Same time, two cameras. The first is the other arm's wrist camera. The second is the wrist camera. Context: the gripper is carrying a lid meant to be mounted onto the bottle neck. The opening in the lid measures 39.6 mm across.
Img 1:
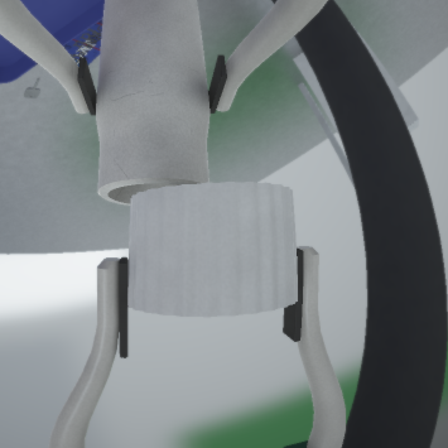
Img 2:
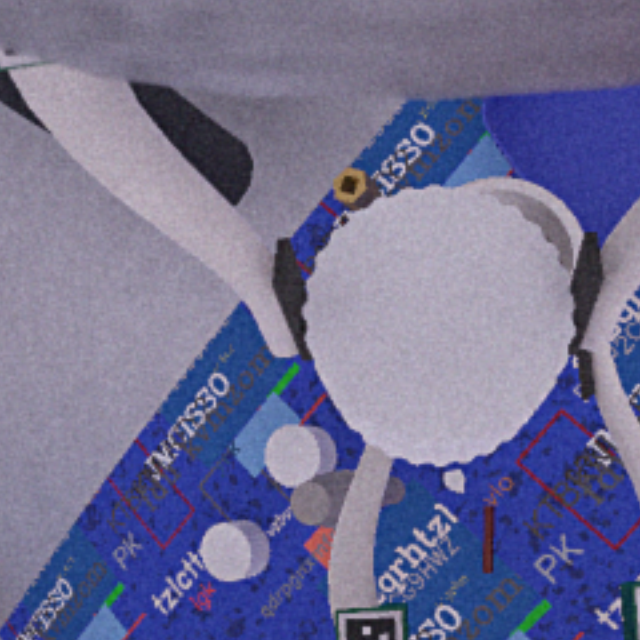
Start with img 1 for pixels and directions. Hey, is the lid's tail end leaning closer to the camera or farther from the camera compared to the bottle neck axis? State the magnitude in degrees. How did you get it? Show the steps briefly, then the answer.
If it were straight, the lid would be seen about 77° from end-on
It's seen about 80° from end-on
Its tail end leans 80 - 77 = 3° farther from the camera, so its leading end points closer to the camera
Final answer: Farther, 3°

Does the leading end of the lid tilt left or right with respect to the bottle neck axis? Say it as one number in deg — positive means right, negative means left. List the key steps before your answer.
Leading end at x=211, y=199
20 mm back along its center line: x=212, y=269
If it were straight, that would be at x=215, y=269
The difference has a component of 2.4 px left
At about 3.7 px/mm, that's 2.4 / 3.7 = 0.6 mm
Its tail end leans asin(0.6 / 20) = 2° that way, so its leading end points right
Final answer: 2

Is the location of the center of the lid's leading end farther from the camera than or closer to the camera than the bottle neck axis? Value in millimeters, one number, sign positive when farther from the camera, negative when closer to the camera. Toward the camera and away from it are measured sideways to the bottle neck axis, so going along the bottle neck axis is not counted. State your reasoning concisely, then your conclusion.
Img 1: leading end at x=211, y=199, bottle neck at x=153, y=195
Img 2: leading end at x=436, y=354, bottle neck at x=502, y=255
Let g be the gap along the axis, d the offset away from img 1's camera, and s the offset to the right in img 1
s ≈ 17.8 mm
In img 1 it looks 1.5 mm out along the axis: 0.97 g + 0.24 d - 0.02 s = 1.5
In img 2 it looks -22.6 mm out along the axis: 0.34 g + 0.87 d - 0.37 s = -22.6
Solving: g = 7.2 mm, d = -21.2 mm
Final answer: -21.2

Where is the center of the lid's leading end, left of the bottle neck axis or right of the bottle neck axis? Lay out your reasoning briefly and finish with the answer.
Leading end at x=211, y=199, bottle neck at x=153, y=195
Gap along the axis ≈ 7.1 mm
Pushed straight on, it lands at x=210, y=175
Its miss has a component of 56.6 px right
Scale that way ≈ 3.17 px/mm
Offset = 56.6 / 3.17 = 17.9 mm
Final answer: Right
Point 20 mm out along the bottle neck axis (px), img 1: x=154, y=253
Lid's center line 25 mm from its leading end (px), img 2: x=439, y=316
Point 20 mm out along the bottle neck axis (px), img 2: x=511, y=221
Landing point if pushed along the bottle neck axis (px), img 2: x=436, y=361

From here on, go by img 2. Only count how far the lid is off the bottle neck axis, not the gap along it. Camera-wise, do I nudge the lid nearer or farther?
farther

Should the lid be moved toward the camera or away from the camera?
away from the camera
